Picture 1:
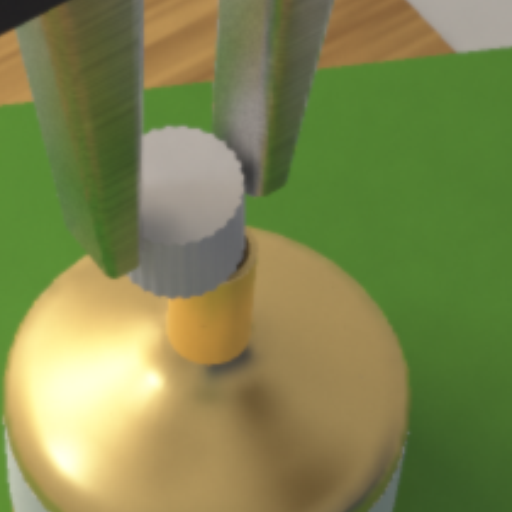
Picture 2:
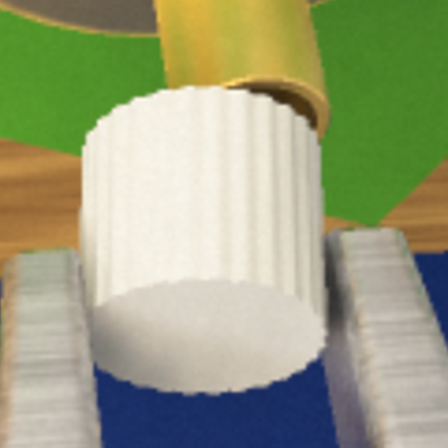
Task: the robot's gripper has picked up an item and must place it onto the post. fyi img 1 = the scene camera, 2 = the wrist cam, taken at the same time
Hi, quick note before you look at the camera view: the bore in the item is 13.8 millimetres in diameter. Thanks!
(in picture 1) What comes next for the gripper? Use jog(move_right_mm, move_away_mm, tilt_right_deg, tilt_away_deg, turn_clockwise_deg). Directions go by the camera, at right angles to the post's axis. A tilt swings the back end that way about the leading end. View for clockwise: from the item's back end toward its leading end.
jog(4.6, 1.4, 3, 7, 0)
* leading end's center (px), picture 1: (179, 241)
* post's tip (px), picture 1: (213, 248)
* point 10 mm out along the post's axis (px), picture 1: (216, 204)
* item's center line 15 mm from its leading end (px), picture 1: (175, 185)
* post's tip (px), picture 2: (253, 128)
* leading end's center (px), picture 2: (201, 155)
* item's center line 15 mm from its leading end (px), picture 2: (202, 336)
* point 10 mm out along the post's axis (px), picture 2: (272, 238)
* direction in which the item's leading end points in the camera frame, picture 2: [0.01, -0.90, 0.44]
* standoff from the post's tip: 3.3 mm
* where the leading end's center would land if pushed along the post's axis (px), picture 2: (195, 119)
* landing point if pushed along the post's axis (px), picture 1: (178, 255)
